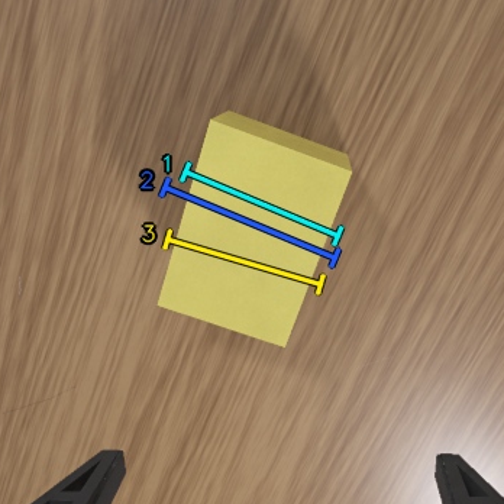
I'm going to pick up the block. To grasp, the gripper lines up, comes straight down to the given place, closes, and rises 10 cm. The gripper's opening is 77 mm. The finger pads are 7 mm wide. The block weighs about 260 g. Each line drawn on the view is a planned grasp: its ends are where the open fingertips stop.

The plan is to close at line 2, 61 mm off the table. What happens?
The fingers miss it, and close on air.
